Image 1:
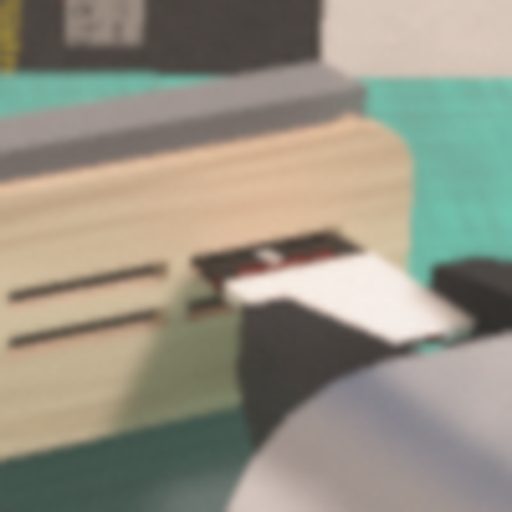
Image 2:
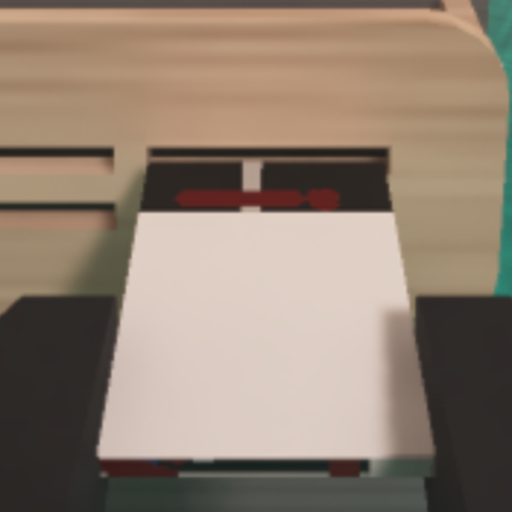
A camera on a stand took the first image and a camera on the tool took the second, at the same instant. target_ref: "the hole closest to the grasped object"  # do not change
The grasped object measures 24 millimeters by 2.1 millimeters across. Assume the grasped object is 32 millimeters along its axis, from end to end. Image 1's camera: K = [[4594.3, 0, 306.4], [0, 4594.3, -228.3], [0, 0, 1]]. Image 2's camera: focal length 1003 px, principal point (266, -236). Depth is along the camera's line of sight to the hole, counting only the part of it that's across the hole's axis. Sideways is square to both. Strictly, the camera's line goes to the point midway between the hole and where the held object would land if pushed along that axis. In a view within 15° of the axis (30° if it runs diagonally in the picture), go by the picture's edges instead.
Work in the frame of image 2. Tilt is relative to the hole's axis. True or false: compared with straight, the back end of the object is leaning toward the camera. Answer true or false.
false
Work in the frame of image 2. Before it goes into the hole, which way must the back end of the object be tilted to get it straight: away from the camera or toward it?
The back end must be tilted 2° toward the camera.
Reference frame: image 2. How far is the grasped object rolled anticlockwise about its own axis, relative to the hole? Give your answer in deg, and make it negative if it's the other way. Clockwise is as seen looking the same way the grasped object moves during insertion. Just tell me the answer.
0
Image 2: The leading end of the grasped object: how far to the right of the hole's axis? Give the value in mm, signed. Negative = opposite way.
-0.3
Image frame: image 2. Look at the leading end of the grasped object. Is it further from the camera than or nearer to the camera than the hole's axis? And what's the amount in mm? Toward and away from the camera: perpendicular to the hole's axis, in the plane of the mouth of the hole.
further, 0.1 mm
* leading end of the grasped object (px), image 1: (269, 255)
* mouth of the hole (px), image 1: (265, 251)
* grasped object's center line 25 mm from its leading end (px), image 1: (370, 325)
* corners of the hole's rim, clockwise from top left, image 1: (189, 255), (341, 225), (340, 247), (188, 277)
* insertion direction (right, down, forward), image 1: [-0.55, -0.25, 0.80]
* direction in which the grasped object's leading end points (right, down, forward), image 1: [-0.55, -0.29, 0.78]
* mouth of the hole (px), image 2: (268, 160)
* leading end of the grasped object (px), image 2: (266, 169)
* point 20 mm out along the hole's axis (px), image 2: (268, 309)
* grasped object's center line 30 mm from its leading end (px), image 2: (266, 441)
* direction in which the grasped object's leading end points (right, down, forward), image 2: [0.00, -0.28, 0.96]
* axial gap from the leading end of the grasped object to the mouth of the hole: 1.3 mm
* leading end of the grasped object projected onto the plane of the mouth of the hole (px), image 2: (266, 161)
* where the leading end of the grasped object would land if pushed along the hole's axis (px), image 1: (264, 252)
